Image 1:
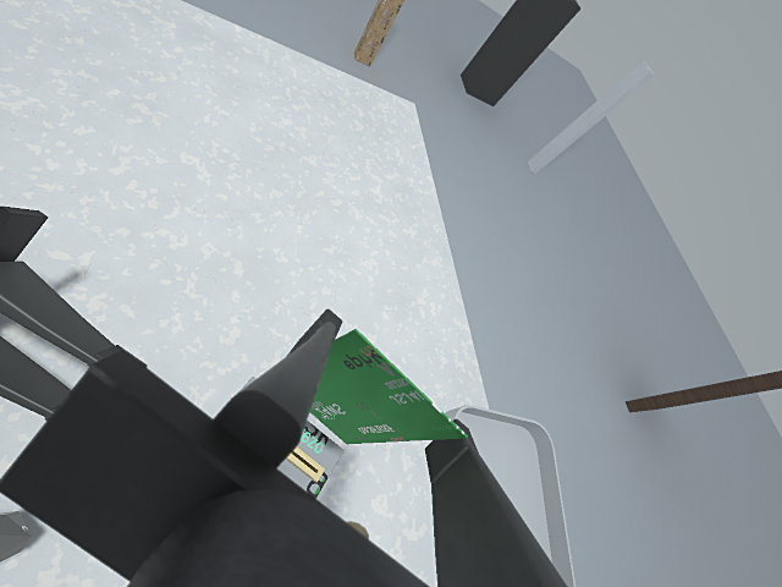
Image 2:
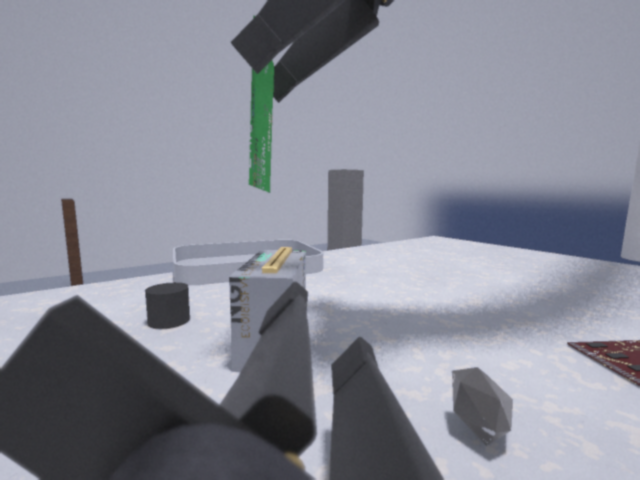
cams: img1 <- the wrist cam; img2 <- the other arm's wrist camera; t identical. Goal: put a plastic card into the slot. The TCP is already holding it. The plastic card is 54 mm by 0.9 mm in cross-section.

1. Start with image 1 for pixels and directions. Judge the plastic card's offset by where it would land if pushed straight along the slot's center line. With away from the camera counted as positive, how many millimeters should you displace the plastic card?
-5.6 mm
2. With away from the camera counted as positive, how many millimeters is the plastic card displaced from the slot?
5.6 mm
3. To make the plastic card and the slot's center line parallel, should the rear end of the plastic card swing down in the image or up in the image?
up
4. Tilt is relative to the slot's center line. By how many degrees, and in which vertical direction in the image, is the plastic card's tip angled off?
6° up
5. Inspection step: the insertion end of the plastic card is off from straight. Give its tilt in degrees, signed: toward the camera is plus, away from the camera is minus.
2°
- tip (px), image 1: (308, 410)
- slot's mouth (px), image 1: (281, 443)
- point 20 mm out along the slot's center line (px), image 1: (291, 439)
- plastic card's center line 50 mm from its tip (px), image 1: (358, 398)
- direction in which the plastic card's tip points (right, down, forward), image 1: [-0.56, 0.34, 0.76]
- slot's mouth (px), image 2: (278, 255)
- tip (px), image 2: (260, 189)
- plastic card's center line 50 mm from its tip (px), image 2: (263, 105)
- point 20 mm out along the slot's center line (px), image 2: (278, 224)
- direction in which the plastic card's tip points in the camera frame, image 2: [-0.04, 1.00, 0.06]
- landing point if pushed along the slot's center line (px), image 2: (262, 257)
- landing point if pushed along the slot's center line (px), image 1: (284, 423)
